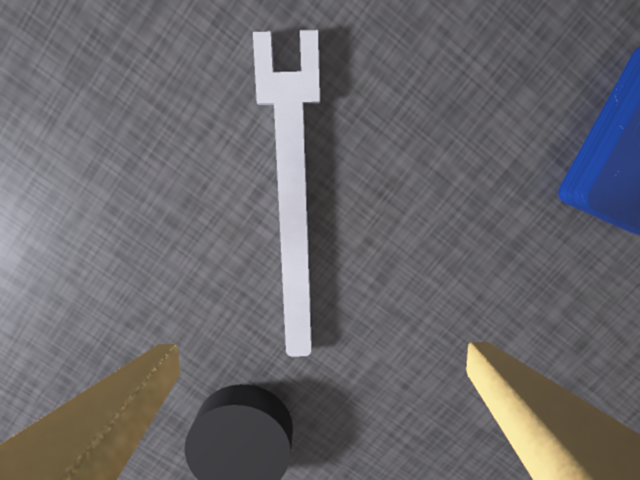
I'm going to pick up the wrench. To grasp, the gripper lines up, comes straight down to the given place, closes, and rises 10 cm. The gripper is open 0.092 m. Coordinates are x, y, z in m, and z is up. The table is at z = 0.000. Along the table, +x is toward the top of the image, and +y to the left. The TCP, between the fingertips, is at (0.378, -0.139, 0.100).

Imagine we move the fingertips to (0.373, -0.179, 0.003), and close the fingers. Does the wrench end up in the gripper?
No

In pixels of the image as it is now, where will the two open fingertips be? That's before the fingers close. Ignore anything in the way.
(310, 281) and (476, 279)

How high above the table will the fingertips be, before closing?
0.003 m

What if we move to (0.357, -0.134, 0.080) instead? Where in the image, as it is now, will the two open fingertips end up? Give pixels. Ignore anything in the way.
(187, 384) and (431, 383)

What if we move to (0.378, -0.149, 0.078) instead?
(224, 330) and (473, 328)

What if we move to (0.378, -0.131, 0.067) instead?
(185, 318) and (417, 316)
